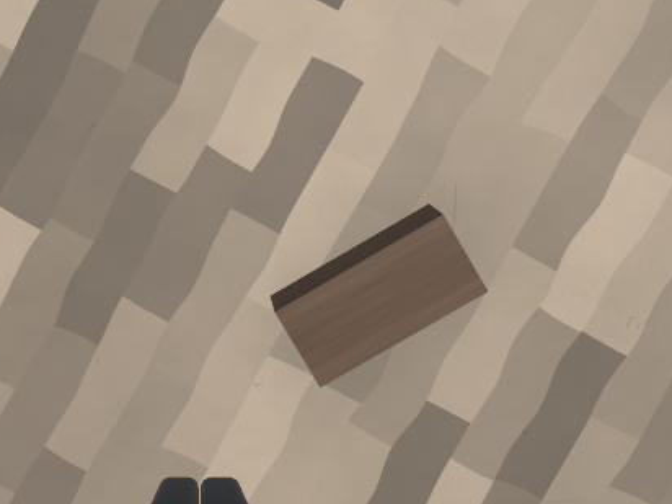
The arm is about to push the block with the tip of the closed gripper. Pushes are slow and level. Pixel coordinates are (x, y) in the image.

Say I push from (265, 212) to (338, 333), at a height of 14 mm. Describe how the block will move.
It slides, and turns counterclockwise by about 35° (seen from above).
